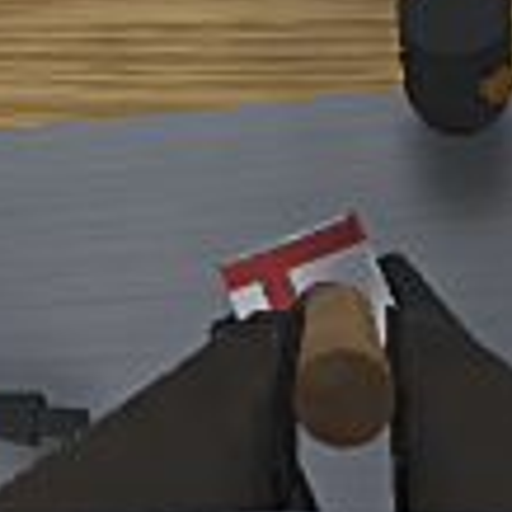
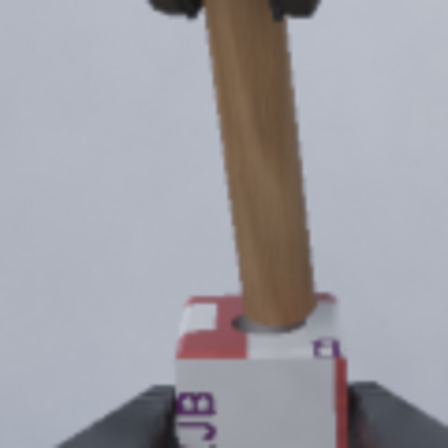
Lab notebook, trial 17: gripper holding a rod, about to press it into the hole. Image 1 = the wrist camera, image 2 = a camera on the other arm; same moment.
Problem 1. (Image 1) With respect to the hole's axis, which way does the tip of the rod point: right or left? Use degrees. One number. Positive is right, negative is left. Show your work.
Tip at [340, 317]
50 mm back along its center line: [342, 369]
If it were straight, that would be at [331, 233]
The difference has a component of 12.3 px right
At about 10.44 px/mm, that's 12.3 / 10.44 = 1.2 mm
Its tail end leans asin(1.2 / 50) = 1° that way, so its tip points left
So: -1
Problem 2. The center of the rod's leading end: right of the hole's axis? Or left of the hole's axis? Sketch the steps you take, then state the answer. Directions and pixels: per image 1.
Tip at [340, 317], hole at [326, 314]
Gap along the axis ≈ 2.5 mm
Pushed straight in, it lands at [340, 320]
Its miss has a component of 14.1 px right
Scale that way ≈ 7.77 px/mm
Offset = 14.1 / 7.77 = 1.8 mm
So: Right
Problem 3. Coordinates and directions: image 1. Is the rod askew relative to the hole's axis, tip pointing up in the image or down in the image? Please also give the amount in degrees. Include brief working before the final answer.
Tip at [340, 317]
50 mm back along its center line: [342, 369]
If it were straight, that would be at [331, 233]
The difference has a component of 132.7 px down in the image
At about 10.1 px/mm, that's 132.7 / 10.1 = 13.1 mm
Its tail end leans asin(13.1 / 50) = 15° that way, so its tip points up in the image
So: Up, 15°
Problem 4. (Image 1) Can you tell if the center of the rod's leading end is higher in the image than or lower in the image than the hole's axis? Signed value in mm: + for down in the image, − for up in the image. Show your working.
Tip at [340, 317], hole at [326, 314]
Gap along the axis ≈ 2.5 mm
Pushed straight in, it lands at [340, 320]
Its miss has a component of 5.3 px down in the image
Scale that way ≈ 7.52 px/mm
Offset = 5.3 / 7.52 = 0.7 mm
So: +0.7
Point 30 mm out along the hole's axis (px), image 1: [319, 270]
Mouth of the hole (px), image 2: [268, 322]
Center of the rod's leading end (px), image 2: [280, 306]
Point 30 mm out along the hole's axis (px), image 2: [262, 78]
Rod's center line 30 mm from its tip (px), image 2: [252, 77]
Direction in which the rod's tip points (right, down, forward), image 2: [0.10, 0.95, 0.29]
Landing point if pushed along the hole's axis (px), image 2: [280, 325]
